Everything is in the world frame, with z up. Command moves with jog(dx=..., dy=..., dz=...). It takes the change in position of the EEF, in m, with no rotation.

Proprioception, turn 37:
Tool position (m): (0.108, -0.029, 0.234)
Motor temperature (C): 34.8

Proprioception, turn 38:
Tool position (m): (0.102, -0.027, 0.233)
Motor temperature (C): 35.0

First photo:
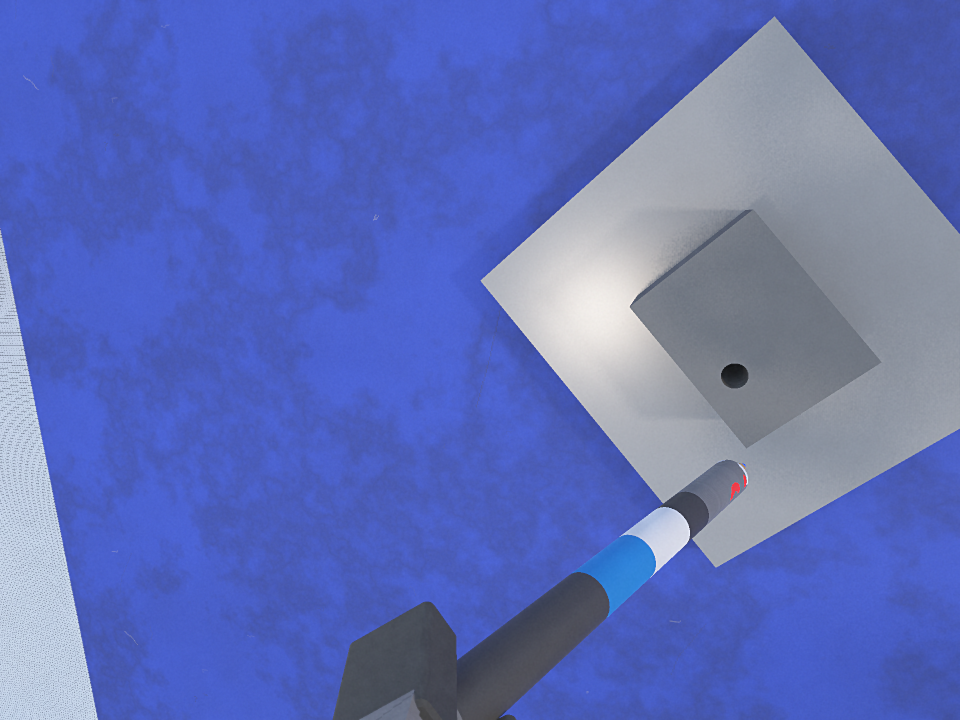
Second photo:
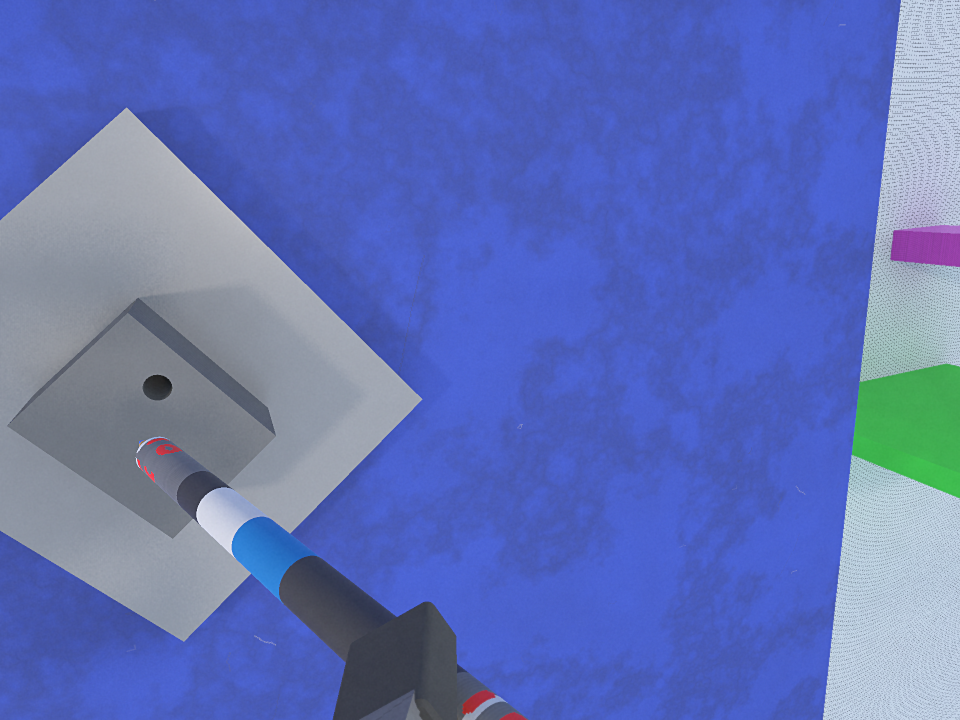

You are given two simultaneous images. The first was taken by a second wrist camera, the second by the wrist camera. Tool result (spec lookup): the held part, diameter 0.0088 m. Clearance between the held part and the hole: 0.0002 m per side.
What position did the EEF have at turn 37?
(0.108, -0.029, 0.234)

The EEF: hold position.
jog(dx=0.000, dy=0.000, dz=0.000)
